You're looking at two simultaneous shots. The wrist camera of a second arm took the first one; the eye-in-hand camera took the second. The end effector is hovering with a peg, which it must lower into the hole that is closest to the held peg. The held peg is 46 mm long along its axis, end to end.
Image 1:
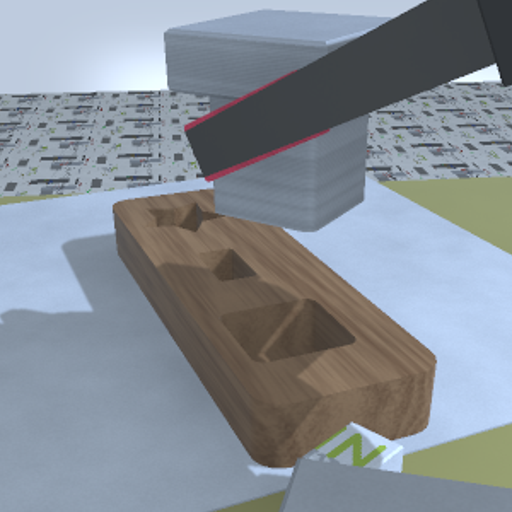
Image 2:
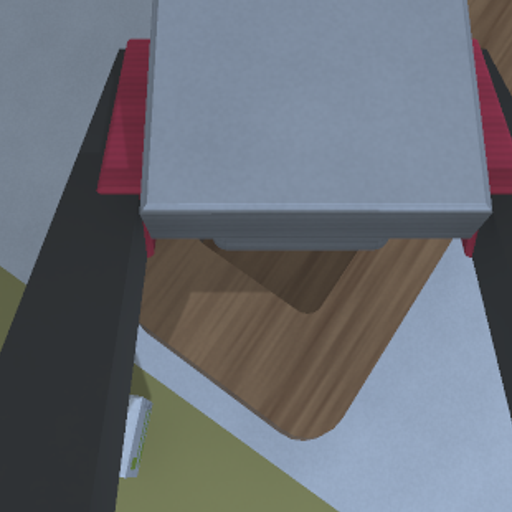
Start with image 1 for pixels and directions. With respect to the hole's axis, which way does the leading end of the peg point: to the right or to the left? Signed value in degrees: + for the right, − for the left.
1

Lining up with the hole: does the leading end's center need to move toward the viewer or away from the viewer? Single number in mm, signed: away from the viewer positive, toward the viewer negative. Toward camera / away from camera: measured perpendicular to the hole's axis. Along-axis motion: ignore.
0.5

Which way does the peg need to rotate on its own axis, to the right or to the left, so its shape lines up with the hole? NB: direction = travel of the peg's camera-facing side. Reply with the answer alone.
Left

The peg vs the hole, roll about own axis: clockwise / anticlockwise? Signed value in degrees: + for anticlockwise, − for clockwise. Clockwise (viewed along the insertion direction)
35
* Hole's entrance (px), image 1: [286, 328]
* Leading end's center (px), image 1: [290, 205]
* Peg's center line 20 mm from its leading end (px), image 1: [290, 131]
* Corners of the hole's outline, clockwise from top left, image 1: [216, 315], [312, 297], [360, 342], [255, 364]
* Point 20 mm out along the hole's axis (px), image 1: [286, 267]
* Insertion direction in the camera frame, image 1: [0.00, 0.85, 0.52]
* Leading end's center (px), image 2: [299, 165]
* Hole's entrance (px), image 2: [291, 216]
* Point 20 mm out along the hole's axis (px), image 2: [294, 190]
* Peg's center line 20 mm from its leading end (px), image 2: [303, 125]
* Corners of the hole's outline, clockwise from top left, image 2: [272, 122], [391, 199], [311, 320], [189, 234]
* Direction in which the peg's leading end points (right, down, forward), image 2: [0.01, 0.42, 0.91]
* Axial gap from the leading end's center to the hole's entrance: 38.8 mm
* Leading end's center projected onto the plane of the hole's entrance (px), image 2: [291, 221]
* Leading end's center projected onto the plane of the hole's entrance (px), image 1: [289, 329]

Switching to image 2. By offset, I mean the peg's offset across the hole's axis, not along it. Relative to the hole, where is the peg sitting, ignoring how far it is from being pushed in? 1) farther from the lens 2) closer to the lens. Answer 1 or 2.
2

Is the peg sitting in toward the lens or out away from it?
in

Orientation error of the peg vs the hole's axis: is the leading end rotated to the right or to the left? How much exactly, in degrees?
0°
